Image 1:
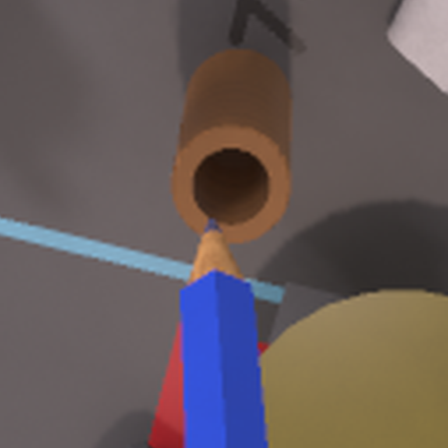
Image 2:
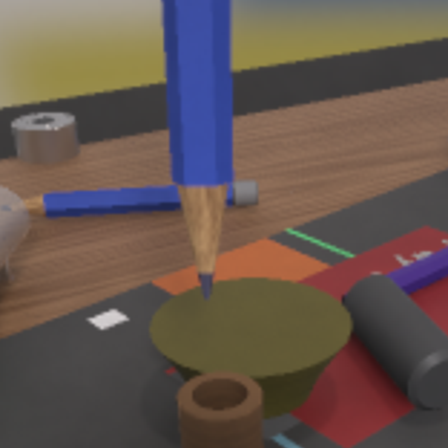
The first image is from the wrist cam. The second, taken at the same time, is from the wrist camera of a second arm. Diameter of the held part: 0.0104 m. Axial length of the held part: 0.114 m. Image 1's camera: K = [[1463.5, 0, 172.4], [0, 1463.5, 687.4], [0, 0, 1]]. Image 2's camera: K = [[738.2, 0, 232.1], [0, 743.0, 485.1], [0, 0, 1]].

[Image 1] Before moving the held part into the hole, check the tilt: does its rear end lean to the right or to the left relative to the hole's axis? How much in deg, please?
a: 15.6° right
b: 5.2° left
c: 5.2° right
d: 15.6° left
c
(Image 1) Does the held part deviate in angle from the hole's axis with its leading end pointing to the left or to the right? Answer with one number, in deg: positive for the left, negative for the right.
5.2
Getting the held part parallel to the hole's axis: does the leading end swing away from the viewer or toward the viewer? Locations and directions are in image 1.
Away
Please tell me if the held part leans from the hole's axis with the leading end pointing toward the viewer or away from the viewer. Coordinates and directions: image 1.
Toward
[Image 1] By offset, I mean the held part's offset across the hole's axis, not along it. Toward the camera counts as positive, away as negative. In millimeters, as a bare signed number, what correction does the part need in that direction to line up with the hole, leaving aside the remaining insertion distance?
-4.5
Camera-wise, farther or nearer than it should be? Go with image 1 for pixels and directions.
Nearer
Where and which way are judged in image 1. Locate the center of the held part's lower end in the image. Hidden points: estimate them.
(211, 221)
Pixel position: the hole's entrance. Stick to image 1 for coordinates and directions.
(231, 187)
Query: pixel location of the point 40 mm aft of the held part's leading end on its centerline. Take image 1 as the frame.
(223, 403)
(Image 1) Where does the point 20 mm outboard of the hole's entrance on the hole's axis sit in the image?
(226, 243)
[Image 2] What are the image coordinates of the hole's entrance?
(219, 393)
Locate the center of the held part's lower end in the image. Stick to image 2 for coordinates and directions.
(206, 298)
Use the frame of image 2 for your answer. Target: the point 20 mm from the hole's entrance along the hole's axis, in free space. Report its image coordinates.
(215, 305)
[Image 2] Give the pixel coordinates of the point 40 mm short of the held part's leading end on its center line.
(197, 41)
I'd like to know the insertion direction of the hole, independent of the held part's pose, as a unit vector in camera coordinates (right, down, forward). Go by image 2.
[0.03, 0.76, 0.65]
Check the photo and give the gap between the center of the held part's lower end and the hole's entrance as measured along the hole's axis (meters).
0.0238 m
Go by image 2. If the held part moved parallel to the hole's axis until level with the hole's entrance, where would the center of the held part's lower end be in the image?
(213, 407)
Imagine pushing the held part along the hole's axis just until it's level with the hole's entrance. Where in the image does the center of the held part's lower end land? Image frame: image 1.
(219, 155)
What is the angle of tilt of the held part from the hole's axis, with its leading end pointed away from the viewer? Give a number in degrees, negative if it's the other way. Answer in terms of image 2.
-8.8
